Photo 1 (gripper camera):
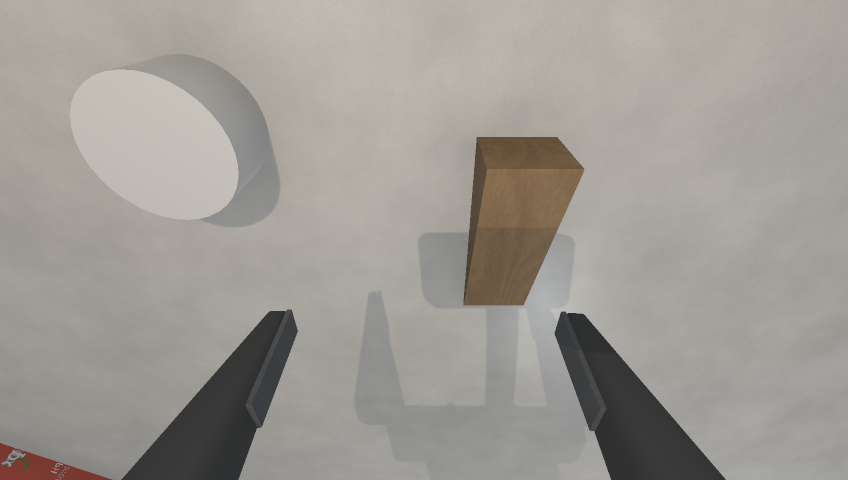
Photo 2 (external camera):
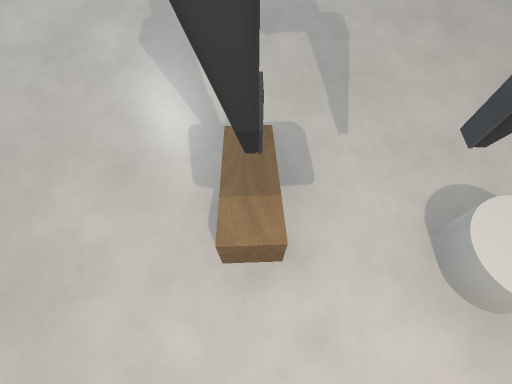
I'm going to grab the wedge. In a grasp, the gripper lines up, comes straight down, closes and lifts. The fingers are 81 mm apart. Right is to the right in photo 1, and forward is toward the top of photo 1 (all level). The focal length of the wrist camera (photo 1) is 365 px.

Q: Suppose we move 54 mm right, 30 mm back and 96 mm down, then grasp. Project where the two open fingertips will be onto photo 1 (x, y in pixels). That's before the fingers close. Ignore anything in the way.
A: (450, 230) and (593, 231)

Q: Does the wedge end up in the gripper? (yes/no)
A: yes

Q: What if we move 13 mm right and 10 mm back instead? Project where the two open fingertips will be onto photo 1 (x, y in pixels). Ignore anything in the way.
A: (340, 341) and (590, 343)

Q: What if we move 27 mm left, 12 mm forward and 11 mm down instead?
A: (211, 268) and (468, 270)

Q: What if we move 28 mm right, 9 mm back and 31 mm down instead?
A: (395, 277) and (601, 278)
